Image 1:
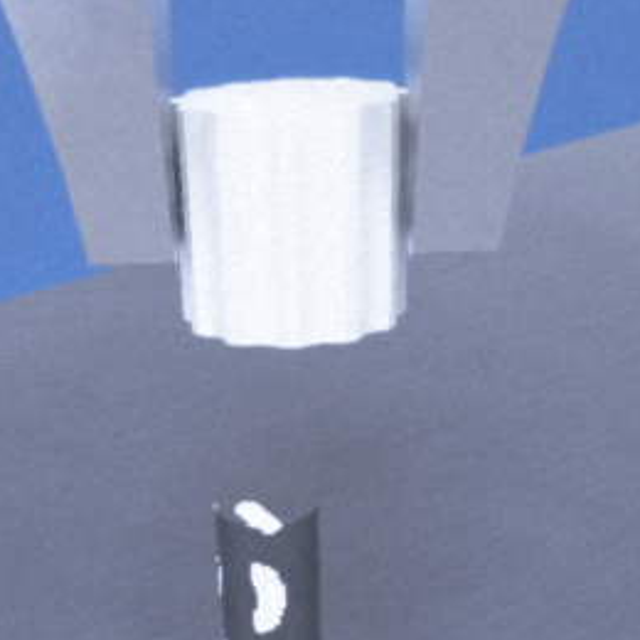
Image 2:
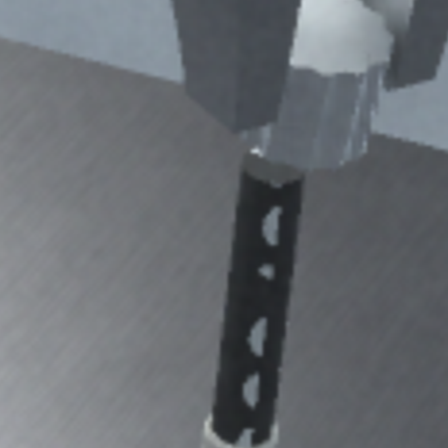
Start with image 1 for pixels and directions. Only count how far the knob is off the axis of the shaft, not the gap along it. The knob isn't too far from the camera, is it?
Yes, it is.

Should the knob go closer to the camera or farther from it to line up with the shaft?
Closer

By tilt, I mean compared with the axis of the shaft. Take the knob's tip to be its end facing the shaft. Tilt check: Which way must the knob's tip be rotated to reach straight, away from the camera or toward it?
The tip must be rotated 7.4° away from the camera.

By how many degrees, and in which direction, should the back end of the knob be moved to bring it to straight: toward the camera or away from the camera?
7.4°, toward the camera

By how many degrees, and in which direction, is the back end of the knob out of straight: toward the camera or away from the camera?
7.4°, away from the camera

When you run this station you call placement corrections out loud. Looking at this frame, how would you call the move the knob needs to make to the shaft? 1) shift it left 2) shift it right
1

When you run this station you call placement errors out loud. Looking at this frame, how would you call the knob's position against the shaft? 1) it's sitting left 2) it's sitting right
2
